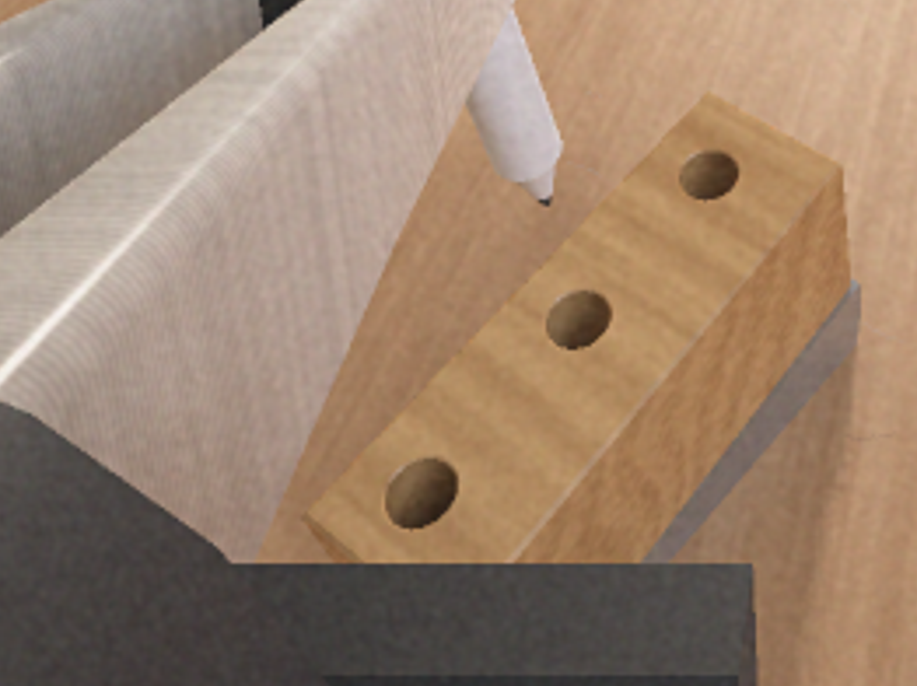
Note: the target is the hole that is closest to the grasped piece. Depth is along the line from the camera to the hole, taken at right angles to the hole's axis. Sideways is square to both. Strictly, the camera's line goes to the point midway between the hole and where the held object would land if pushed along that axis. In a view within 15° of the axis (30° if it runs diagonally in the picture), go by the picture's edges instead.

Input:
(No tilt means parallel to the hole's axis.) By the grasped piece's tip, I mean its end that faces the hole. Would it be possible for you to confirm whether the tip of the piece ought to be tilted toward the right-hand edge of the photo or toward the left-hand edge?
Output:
It ought to be tilted toward the left-hand edge.

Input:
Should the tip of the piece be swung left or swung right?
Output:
It should be swung left.

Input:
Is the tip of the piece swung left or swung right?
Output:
It's swung right.

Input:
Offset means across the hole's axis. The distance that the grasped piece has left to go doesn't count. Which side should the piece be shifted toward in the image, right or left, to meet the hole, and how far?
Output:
Left, 1 mm

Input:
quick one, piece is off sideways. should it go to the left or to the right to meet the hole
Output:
to the left

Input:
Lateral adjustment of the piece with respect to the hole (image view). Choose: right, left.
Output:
Left

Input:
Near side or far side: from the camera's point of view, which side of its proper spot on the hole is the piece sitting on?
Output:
Near side

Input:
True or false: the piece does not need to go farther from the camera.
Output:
False

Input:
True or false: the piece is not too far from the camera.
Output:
True
